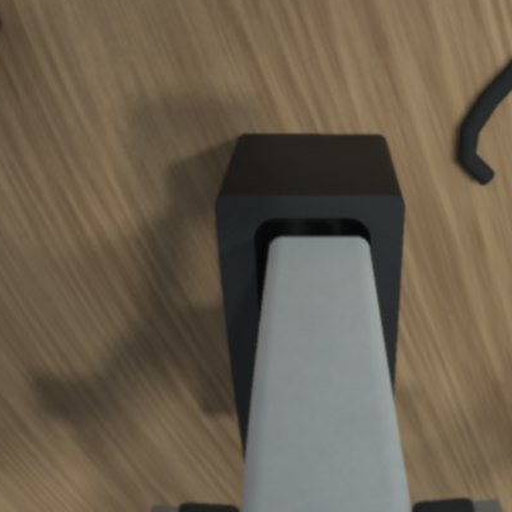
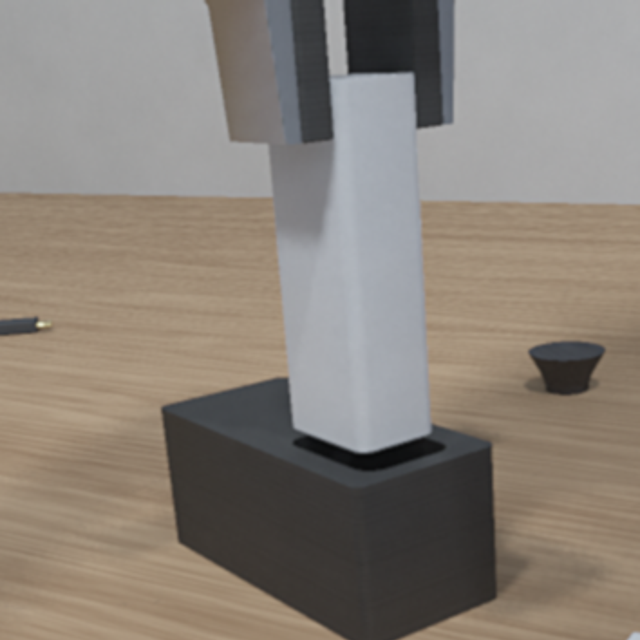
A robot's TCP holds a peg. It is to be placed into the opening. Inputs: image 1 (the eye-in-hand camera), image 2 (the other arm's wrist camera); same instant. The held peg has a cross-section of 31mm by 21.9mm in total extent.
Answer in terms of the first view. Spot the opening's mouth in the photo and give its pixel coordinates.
(313, 285)
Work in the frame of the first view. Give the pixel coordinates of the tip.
(319, 296)
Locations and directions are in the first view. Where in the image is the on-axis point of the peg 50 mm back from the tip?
(324, 463)
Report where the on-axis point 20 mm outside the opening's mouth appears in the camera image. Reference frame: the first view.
(313, 337)
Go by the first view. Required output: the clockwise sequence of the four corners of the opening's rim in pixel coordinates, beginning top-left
(252, 217), (371, 217), (367, 343), (261, 344)
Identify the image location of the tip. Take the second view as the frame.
(361, 428)
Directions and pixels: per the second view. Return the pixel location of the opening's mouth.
(367, 444)
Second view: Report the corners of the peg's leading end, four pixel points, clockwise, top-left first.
(288, 425), (359, 406), (437, 431), (363, 453)
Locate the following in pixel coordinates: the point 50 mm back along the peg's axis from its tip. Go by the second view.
(346, 220)
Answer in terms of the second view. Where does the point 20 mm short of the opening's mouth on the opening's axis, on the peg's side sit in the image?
(362, 365)
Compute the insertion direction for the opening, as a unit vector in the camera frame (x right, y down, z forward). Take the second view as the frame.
[0.06, 0.93, 0.35]
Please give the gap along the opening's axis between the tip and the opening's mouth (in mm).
4.5 mm
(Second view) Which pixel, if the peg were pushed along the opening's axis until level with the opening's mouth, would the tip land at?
(362, 446)
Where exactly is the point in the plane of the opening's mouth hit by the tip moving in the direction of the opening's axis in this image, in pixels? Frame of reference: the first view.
(319, 285)
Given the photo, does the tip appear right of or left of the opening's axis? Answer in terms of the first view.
right
